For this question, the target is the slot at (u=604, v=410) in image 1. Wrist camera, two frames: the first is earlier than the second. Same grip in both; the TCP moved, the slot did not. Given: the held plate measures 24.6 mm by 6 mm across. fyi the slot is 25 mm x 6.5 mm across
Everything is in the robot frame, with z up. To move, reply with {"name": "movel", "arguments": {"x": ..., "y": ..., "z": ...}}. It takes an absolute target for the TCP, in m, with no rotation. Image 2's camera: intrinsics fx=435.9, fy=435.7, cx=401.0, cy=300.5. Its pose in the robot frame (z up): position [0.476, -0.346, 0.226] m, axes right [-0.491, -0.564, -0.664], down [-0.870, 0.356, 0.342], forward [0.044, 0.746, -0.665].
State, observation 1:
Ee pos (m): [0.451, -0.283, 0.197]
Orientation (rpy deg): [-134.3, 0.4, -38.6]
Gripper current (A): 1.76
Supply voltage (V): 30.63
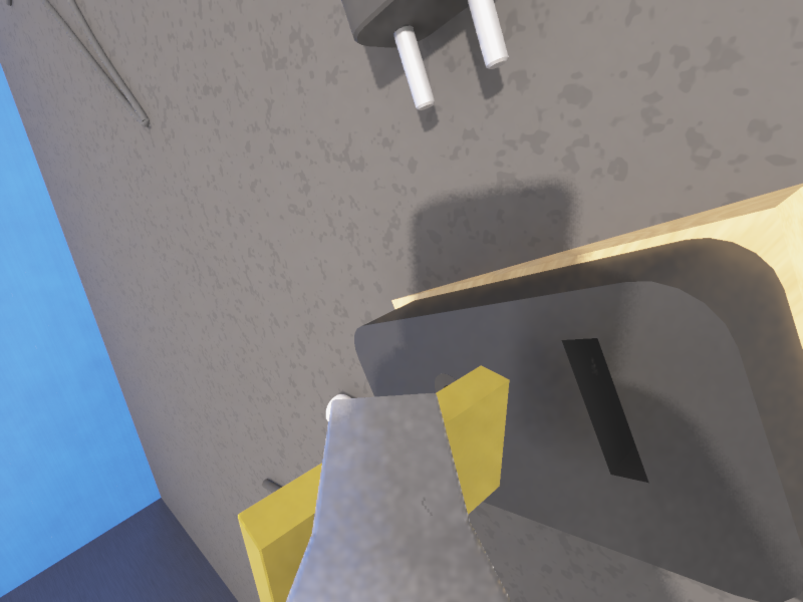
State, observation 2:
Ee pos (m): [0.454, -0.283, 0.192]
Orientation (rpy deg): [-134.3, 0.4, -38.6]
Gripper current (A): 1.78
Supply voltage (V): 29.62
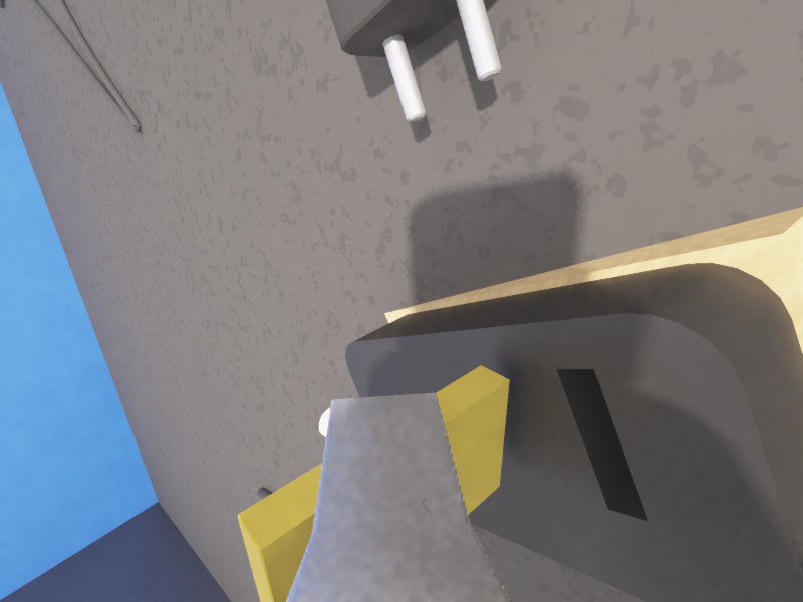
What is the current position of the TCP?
[0.454, -0.283, 0.192]
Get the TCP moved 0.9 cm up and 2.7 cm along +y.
{"name": "movel", "arguments": {"x": 0.454, "y": -0.256, "z": 0.201}}
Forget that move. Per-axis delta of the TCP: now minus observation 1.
[0.003, 0.000, -0.005]
